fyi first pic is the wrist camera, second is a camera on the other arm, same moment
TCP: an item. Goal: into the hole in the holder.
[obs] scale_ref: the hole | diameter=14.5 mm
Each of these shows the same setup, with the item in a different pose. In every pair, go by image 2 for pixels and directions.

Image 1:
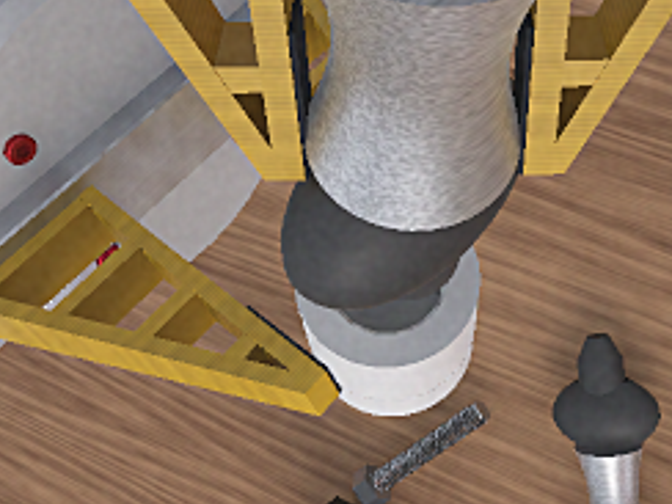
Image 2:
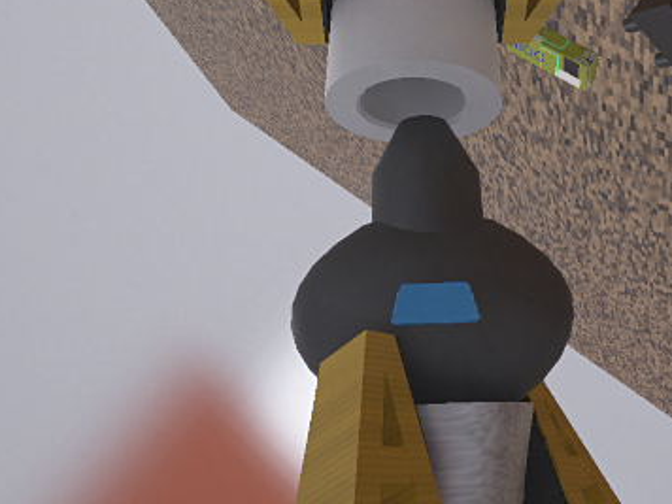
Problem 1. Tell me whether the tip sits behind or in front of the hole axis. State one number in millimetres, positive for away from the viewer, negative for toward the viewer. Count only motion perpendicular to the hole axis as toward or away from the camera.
1
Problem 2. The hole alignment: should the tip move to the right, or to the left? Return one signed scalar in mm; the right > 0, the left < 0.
-1
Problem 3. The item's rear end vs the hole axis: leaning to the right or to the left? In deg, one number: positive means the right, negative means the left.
2
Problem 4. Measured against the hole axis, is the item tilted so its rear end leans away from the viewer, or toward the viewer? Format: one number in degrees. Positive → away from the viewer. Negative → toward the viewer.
2
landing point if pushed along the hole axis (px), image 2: (422, 110)

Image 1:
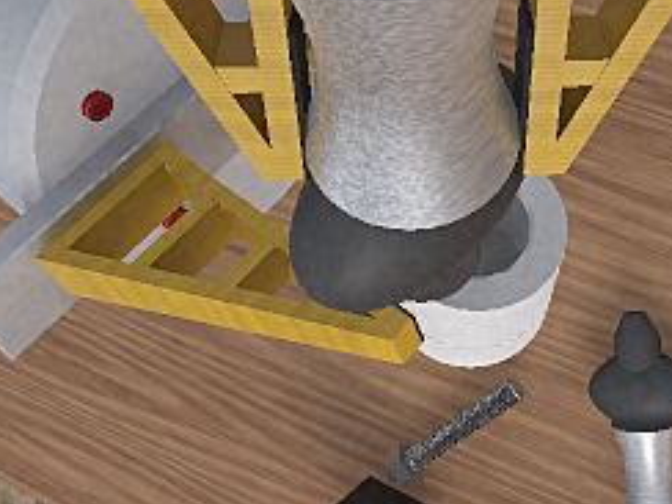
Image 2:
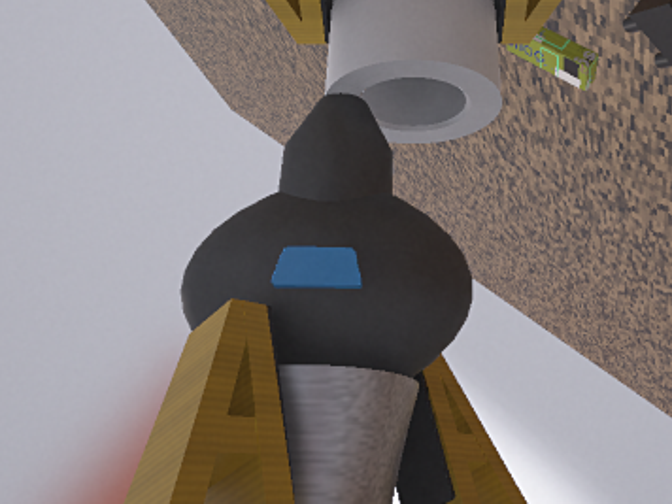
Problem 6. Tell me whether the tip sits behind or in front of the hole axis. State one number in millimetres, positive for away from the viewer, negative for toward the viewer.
0
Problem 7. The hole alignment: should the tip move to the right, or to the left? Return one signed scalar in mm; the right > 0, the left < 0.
10
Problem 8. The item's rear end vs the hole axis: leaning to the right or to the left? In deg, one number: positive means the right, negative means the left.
-1
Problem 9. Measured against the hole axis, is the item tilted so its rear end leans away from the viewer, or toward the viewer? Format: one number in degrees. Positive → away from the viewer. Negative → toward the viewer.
-2
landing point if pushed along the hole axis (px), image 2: (343, 104)

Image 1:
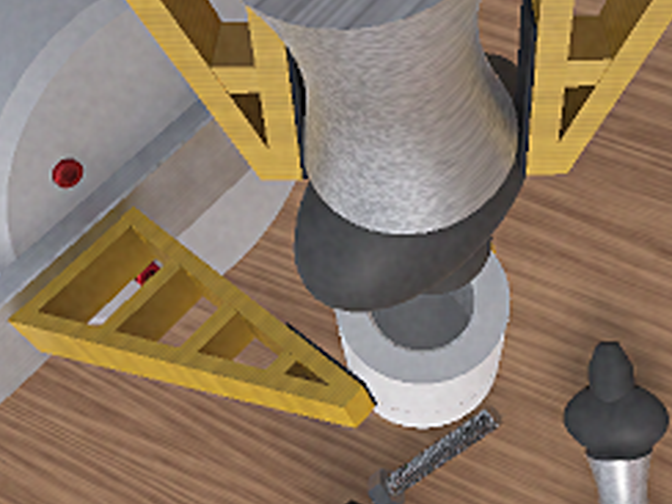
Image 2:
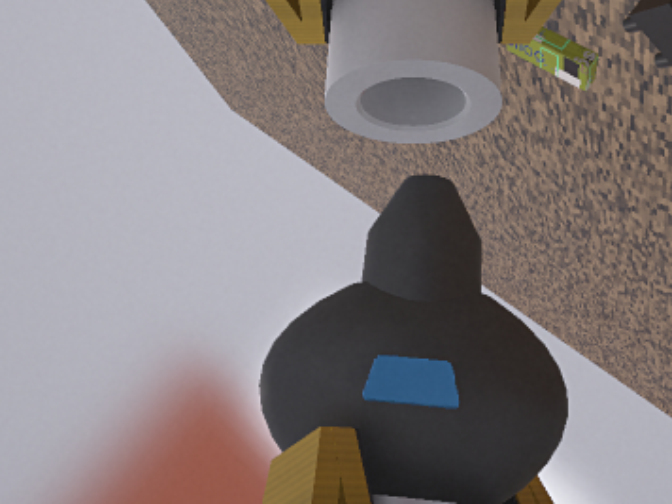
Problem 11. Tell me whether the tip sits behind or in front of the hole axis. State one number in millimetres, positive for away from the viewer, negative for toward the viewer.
1
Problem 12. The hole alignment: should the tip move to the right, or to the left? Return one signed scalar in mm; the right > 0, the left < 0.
-2
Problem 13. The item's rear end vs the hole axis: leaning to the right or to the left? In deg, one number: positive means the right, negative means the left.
-5
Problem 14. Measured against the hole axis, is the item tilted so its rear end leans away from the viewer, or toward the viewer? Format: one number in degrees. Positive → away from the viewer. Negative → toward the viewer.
-3
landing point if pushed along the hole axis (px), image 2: (427, 110)

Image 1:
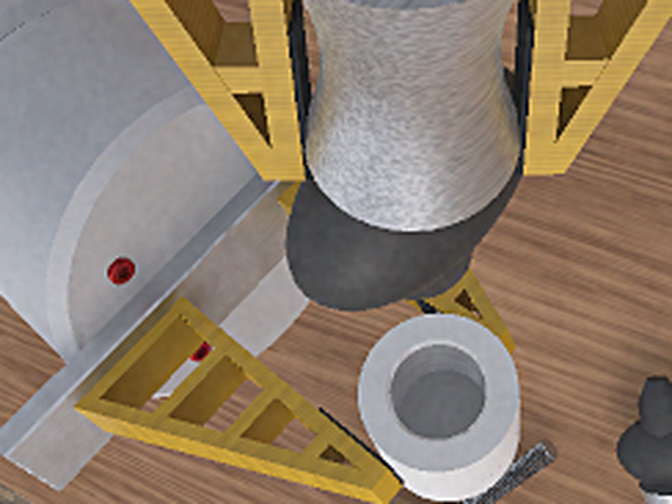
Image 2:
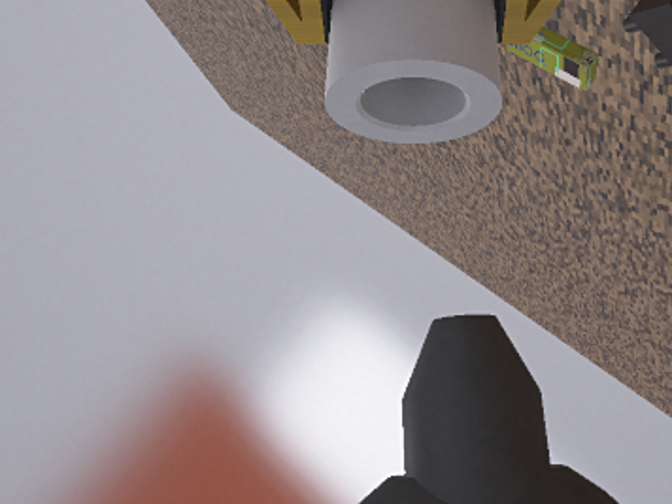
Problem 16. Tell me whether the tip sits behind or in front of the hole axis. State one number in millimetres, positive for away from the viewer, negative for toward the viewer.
-5
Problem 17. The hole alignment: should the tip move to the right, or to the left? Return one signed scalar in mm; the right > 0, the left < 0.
-6
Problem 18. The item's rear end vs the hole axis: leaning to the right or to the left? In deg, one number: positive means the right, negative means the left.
3
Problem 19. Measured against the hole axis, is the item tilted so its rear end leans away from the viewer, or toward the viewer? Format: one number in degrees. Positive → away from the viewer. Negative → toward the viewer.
4
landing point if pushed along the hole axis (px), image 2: (455, 86)

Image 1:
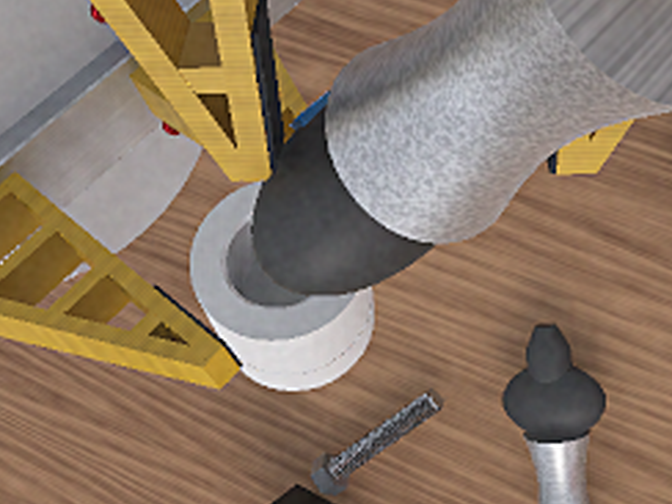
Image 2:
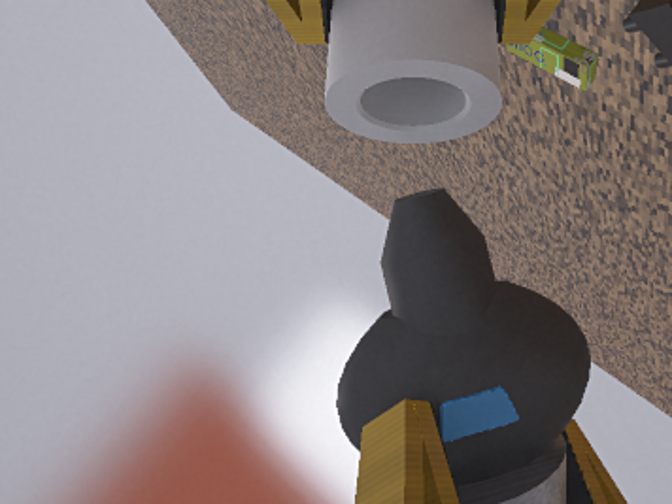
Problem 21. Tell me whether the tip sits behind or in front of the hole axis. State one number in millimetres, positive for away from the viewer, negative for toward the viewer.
4
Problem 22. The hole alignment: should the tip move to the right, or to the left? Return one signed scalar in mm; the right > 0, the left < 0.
-1
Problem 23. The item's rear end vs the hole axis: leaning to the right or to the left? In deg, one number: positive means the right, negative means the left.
14
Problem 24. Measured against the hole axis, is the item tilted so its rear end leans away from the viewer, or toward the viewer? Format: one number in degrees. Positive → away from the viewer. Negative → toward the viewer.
26
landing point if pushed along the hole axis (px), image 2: (418, 120)
